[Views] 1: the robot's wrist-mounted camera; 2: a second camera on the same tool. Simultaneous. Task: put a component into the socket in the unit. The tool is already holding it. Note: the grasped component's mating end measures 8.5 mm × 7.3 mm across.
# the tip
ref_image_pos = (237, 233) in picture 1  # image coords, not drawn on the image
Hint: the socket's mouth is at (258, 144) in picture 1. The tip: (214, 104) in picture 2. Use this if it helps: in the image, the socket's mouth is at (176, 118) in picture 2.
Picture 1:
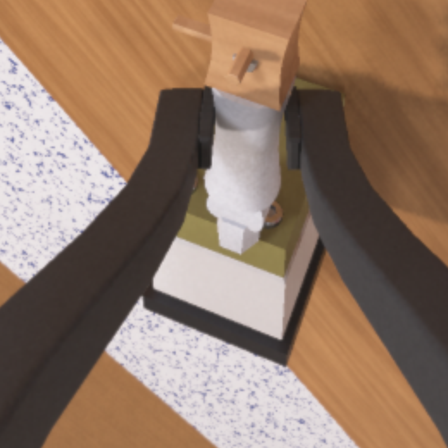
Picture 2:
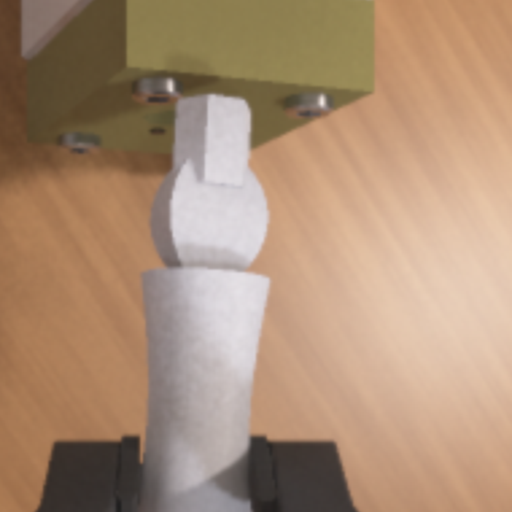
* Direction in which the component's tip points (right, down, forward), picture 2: [0.05, -1.00, -0.01]
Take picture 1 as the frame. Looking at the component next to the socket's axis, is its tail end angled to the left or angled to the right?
Right
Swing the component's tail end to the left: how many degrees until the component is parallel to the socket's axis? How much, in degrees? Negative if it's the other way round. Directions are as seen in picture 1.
3
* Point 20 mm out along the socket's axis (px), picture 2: (176, 283)
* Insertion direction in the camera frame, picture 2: [0.00, -1.00, -0.03]
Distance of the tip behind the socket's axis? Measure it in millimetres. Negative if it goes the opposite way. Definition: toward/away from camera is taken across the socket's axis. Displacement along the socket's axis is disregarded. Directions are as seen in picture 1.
-23
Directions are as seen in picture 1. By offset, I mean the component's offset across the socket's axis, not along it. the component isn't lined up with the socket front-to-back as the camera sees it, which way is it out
forward, toward the camera
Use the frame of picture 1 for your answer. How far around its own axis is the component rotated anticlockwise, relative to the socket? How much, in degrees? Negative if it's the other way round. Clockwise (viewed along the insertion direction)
1
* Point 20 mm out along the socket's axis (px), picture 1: (260, 83)
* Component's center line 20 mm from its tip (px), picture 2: (204, 293)
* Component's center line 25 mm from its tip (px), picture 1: (245, 157)
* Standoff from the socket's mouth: 4 mm
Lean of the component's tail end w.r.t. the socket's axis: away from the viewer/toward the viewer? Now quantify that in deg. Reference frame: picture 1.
1° toward
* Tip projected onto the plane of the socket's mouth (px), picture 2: (214, 69)
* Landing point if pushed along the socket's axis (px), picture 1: (237, 244)
